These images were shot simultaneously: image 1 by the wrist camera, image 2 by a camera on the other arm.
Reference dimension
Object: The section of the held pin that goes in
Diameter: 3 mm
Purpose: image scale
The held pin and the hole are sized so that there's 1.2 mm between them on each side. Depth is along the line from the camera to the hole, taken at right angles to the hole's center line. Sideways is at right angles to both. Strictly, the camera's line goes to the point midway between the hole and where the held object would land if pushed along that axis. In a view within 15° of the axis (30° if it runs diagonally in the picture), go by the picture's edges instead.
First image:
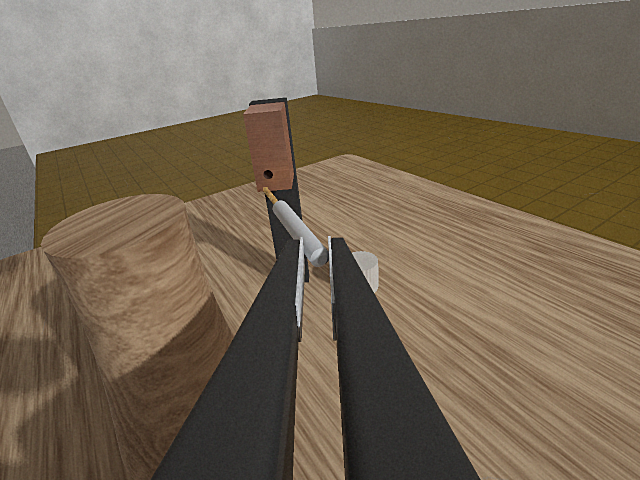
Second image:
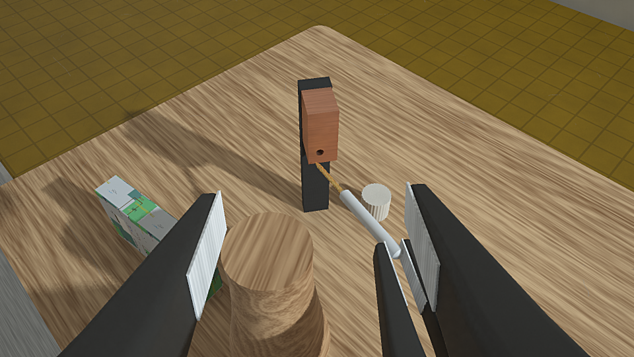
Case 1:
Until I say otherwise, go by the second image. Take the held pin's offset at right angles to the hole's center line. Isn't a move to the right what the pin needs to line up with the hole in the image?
Yes

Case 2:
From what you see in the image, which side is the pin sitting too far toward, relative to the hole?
The left

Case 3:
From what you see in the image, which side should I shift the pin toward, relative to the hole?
The right

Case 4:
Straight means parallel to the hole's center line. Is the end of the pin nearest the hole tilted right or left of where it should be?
left

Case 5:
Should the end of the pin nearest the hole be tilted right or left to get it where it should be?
right

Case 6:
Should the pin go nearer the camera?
Yes

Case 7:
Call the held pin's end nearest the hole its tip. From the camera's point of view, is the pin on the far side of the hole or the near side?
The far side
